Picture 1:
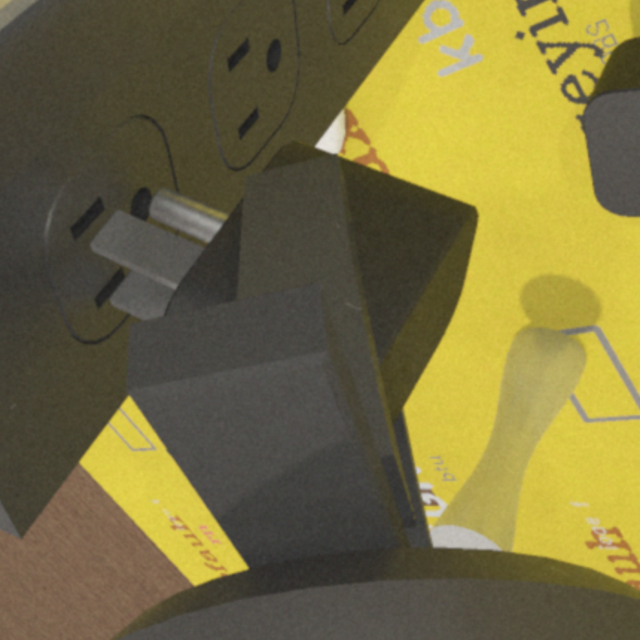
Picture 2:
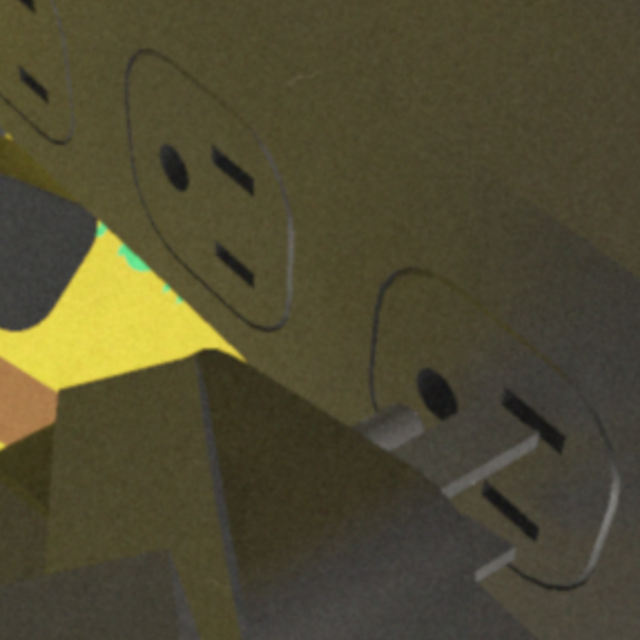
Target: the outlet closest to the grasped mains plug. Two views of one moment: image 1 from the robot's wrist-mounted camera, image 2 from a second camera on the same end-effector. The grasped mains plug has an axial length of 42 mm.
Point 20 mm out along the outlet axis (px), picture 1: (244,263)
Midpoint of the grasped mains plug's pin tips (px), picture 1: (133,231)
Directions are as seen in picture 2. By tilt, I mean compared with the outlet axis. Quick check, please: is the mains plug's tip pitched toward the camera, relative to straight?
No
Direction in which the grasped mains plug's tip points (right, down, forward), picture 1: [-0.83, -0.40, 0.38]
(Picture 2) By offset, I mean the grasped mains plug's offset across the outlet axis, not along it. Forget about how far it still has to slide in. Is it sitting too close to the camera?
No
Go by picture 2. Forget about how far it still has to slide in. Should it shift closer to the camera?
Yes
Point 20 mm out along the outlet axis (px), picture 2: (301,540)
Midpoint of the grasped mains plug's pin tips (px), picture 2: (456,453)
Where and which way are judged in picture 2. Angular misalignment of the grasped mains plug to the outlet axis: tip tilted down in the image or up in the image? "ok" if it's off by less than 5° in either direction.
ok
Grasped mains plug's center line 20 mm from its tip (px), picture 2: (289,548)
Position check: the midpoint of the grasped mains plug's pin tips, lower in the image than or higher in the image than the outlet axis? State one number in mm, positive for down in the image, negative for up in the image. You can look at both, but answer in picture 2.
+0.4
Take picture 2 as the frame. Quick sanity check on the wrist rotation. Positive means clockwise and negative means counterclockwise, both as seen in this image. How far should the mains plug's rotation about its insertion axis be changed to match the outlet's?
9°
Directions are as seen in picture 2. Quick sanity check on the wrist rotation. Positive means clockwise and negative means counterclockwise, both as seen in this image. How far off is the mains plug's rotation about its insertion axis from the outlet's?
-9°
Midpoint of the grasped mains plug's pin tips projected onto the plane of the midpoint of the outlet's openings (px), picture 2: (479,439)
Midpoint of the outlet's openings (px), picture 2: (480,433)
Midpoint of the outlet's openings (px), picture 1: (119,231)
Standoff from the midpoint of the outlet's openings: 2.7 mm
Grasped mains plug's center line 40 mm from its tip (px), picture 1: (399,350)
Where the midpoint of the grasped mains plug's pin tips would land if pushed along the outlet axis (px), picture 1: (117,227)
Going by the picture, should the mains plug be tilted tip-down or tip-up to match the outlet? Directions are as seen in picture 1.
tip-down
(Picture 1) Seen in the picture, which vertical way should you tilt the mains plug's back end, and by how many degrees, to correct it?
Up, 9°
